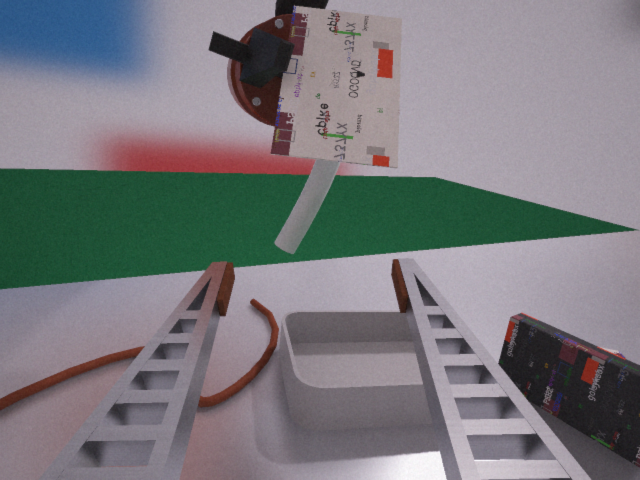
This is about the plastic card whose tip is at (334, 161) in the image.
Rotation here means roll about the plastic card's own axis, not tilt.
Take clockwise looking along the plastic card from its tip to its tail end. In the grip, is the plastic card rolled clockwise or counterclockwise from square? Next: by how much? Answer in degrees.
20° counterclockwise
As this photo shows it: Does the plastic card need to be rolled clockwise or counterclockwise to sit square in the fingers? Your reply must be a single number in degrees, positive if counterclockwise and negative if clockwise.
-20
